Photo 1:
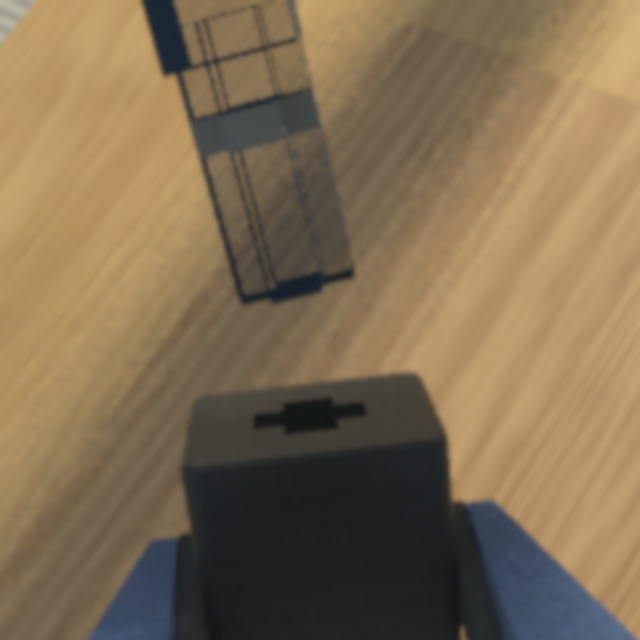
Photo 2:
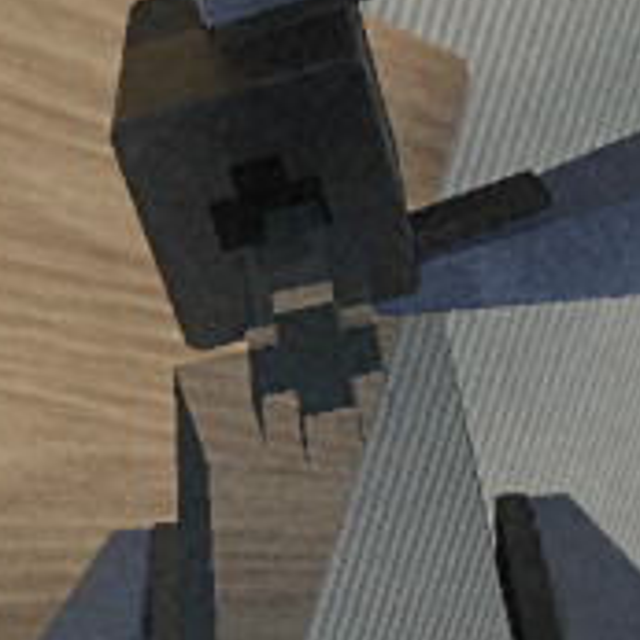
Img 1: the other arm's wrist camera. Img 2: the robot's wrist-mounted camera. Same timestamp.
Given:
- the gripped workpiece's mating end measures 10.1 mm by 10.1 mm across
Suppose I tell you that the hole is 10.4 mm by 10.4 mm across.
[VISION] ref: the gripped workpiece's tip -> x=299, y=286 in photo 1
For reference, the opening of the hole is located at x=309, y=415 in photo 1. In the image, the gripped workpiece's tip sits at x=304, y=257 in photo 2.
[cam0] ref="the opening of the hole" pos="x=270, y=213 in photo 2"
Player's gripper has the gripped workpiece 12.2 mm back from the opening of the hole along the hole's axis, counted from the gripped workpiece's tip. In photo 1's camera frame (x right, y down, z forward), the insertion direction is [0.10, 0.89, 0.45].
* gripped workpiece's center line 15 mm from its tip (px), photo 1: x=251, y=102
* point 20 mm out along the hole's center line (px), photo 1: x=282, y=188
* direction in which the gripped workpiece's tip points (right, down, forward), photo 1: [0.24, 0.86, 0.45]
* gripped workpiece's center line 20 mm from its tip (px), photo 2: x=322, y=399
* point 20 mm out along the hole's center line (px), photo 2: x=274, y=312
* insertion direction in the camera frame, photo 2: [-0.07, -0.63, 0.77]
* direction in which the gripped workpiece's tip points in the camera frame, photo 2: [-0.10, -0.73, 0.68]
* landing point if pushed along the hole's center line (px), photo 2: x=300, y=200
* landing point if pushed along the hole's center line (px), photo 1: x=315, y=423
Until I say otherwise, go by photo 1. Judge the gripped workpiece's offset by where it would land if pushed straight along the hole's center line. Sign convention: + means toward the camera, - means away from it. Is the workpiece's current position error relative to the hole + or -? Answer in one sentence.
The error is +.
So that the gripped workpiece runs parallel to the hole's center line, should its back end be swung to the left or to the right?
right
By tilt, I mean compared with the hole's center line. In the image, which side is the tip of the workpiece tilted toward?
Right
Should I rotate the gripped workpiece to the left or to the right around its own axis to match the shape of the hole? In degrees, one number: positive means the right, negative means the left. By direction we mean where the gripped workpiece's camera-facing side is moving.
3
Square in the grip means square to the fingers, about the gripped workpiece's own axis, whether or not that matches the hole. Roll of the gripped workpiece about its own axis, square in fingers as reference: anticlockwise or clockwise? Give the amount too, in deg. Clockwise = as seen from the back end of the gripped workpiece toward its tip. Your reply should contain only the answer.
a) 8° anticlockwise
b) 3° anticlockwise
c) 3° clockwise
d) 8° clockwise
a
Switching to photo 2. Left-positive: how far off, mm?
-3 mm
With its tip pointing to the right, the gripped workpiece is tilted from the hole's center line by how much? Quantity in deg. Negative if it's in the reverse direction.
-2
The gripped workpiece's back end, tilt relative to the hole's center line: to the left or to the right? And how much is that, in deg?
2° right
